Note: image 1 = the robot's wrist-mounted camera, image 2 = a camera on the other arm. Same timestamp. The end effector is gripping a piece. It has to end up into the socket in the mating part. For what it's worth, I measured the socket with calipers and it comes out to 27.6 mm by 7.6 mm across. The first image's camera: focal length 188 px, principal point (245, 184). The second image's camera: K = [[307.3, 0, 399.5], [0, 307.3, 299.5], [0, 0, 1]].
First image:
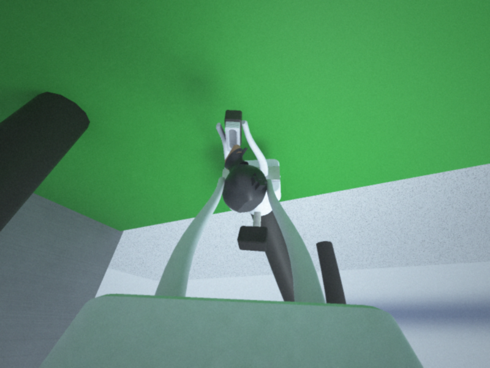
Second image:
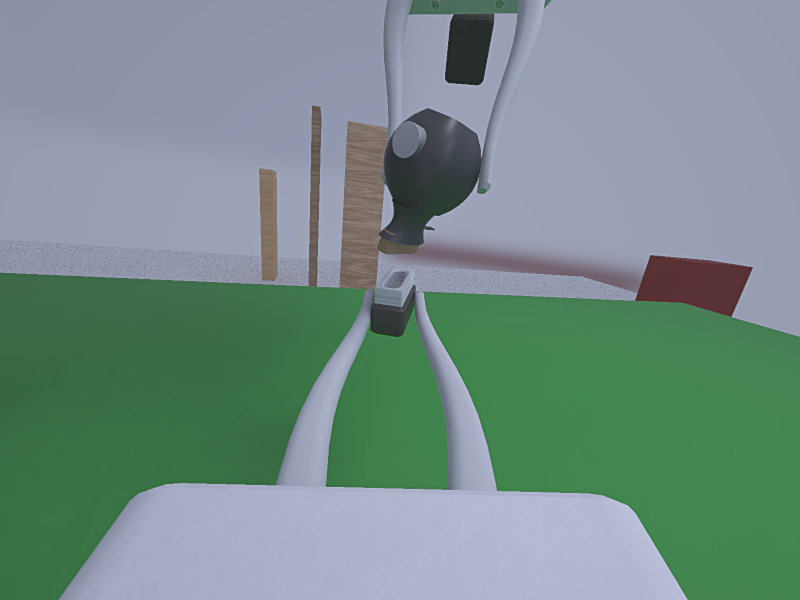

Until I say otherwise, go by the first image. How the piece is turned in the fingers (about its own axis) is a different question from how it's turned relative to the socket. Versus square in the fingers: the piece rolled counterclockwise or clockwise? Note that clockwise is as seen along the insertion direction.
Clockwise

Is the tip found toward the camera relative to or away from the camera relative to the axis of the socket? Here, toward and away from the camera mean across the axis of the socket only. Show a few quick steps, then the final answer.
The first image: tip at (231, 153), socket at (232, 140)
The second image: tip at (397, 250), socket at (396, 277)
Let g be the gap along the axis, d the offset away from the first image's camera, and s the offset to the right in the first image
s ≈ 0.4 mm
In the first image it looks 12.5 mm out along the axis: 0.74 g + 0.67 d = 12.5
In the second image it looks 12.7 mm out along the axis: 0.94 g - 0.32 d - 0.1 s = 12.7
Solving: g = 14.5 mm, d = 2.7 mm
So: Away

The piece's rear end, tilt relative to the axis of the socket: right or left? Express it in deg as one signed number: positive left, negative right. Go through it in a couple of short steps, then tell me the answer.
Tip at (231, 153)
50 mm back along its center line: (247, 199)
If it were straight, that would be at (227, 201)
The difference has a component of 19.8 px right
At about 1.19 px/mm, that's 19.8 / 1.19 = 16.6 mm
Its rear end leans asin(16.6 / 50) = 19° that way, so its tip points left
So: -19

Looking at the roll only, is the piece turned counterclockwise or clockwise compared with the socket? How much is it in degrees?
28° clockwise

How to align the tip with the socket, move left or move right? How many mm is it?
0.4 mm left
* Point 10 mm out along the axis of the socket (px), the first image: (232, 148)
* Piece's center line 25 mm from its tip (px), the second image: (419, 199)
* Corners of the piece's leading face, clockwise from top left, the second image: (374, 247), (407, 247), (417, 253), (385, 254)
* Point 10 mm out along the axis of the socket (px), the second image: (397, 258)
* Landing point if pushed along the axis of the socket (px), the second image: (395, 279)
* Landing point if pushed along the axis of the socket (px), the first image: (232, 142)

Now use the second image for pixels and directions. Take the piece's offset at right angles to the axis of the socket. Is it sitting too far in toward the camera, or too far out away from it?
Too far in toward the camera

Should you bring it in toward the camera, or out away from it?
Out away from it
